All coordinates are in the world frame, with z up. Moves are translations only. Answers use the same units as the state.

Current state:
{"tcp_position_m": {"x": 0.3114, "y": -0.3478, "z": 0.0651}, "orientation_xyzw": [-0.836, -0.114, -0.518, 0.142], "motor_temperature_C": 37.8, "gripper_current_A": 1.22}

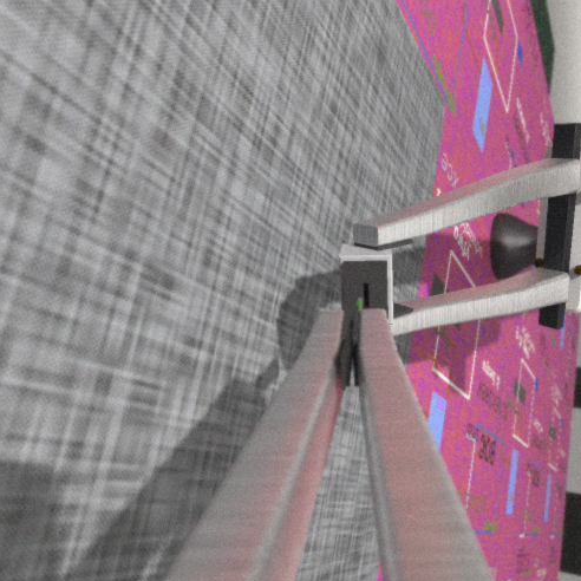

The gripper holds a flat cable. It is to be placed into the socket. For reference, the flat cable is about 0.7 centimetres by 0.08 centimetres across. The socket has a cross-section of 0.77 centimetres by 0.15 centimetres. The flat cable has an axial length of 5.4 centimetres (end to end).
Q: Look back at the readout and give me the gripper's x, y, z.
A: {"x": 0.3114, "y": -0.3478, "z": 0.0651}
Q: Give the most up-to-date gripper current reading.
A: 1.22 A
